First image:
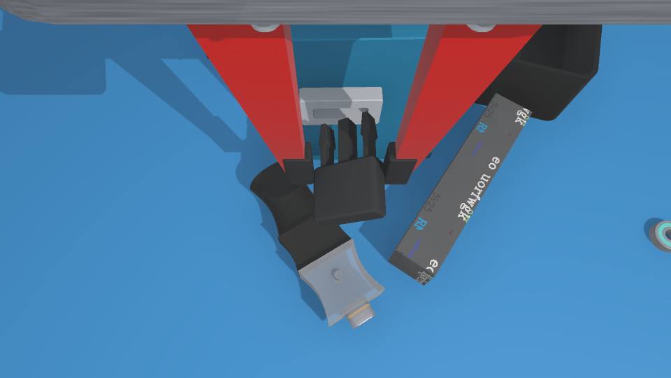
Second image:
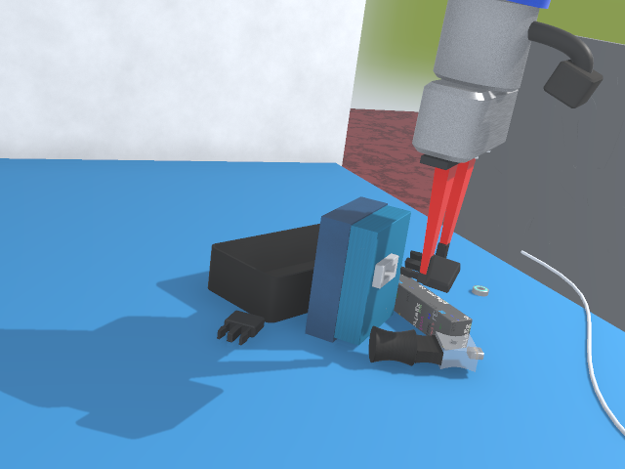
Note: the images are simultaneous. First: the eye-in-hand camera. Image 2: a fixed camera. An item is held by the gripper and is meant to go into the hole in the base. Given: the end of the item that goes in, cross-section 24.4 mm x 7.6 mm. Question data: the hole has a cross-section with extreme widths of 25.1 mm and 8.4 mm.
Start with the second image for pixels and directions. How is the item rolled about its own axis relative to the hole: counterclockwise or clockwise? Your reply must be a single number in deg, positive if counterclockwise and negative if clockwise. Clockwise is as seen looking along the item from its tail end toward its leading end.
30
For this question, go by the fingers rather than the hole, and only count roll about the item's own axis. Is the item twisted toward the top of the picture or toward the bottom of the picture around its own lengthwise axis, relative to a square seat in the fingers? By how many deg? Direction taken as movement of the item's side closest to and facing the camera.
Down, 30°
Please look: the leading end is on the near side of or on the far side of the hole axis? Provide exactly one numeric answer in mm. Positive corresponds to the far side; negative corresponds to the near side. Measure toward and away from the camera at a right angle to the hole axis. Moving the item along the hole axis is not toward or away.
-1.9
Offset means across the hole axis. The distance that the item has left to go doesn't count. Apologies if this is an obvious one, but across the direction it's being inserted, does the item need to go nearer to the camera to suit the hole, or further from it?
further
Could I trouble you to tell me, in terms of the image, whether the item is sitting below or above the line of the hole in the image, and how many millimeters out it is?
Above, 11.6 mm
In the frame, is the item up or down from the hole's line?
It's up from the line in the frame.
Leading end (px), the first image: (347, 122)
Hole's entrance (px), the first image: (340, 113)
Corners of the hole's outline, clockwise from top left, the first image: (312, 108), (368, 107), (367, 117), (313, 118)
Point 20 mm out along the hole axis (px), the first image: (341, 152)
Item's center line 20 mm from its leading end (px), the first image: (348, 165)
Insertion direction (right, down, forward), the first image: [-0.02, -0.93, 0.37]
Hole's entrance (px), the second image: (389, 271)
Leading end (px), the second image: (405, 262)
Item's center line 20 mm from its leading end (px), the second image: (428, 269)
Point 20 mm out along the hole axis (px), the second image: (412, 278)
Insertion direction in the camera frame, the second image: [-0.89, -0.25, 0.38]
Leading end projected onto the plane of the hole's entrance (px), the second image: (392, 258)
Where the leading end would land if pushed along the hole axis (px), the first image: (346, 98)
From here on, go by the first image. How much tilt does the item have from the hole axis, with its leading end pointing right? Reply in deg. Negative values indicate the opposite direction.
1
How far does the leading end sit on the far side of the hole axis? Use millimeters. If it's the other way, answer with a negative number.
-11.4
